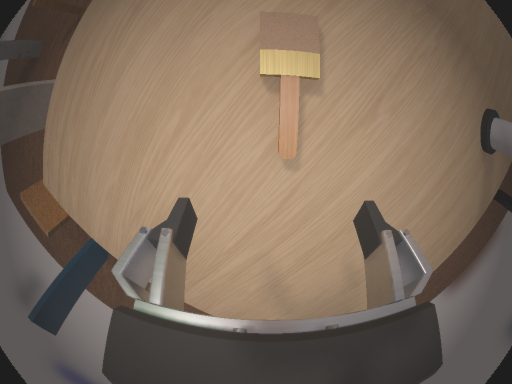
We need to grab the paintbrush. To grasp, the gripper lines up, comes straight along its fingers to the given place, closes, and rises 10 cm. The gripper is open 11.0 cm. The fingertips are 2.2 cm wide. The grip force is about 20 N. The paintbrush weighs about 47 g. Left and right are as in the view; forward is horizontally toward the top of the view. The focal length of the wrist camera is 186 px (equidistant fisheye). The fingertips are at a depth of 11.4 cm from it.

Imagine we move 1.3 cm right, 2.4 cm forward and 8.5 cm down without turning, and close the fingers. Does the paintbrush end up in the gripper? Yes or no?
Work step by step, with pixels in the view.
Open fingertips: (232, 145) and (338, 148)
Their height above the table: 1.1 cm
Way in: clear.
The fingers overlap it by 0.5 cm from their tips.
Width at the pads: 1.7 cm
Once gripped, the pads press on it head-on.
Weight: about 47 g
Center of mass: (289, 67)
The pads can hold that.
Answer: Yes
